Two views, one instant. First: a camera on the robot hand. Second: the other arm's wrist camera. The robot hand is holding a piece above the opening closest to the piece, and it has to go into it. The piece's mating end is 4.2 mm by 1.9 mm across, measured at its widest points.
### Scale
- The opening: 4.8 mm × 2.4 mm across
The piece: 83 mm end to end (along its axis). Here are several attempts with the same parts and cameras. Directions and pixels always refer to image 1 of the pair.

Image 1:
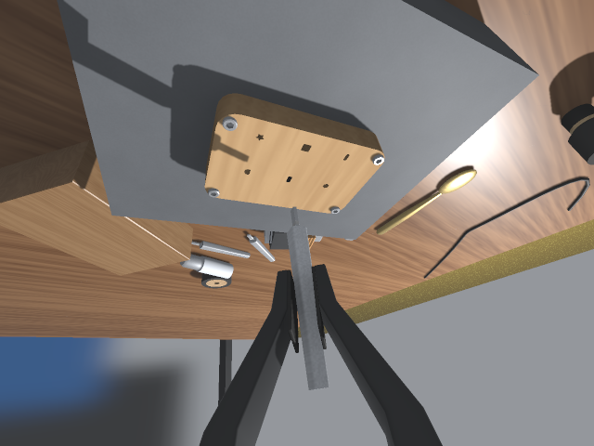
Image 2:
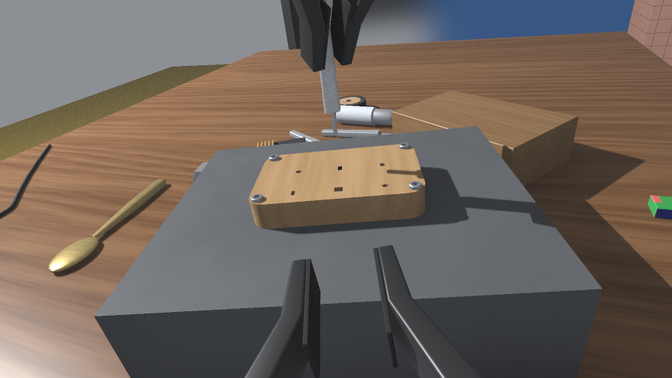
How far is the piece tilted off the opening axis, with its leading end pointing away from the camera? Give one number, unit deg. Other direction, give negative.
0

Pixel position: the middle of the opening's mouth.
(289, 179)

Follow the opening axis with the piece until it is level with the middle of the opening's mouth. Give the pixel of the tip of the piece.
(289, 179)

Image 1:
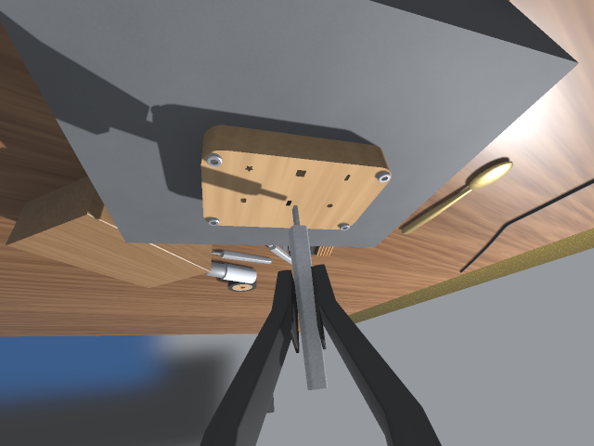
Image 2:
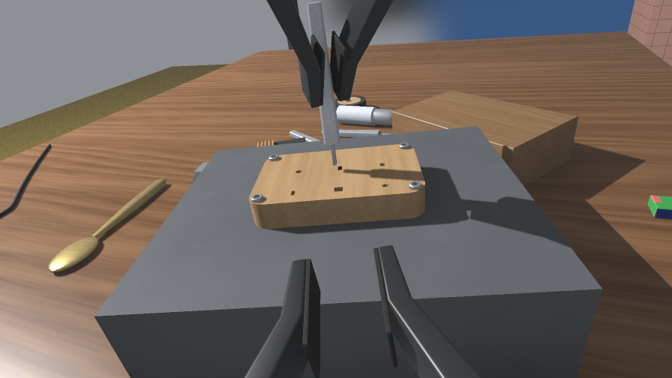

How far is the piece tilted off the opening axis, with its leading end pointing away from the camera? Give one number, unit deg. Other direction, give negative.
0

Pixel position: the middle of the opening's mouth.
(288, 203)

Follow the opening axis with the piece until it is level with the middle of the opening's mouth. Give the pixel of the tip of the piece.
(293, 201)
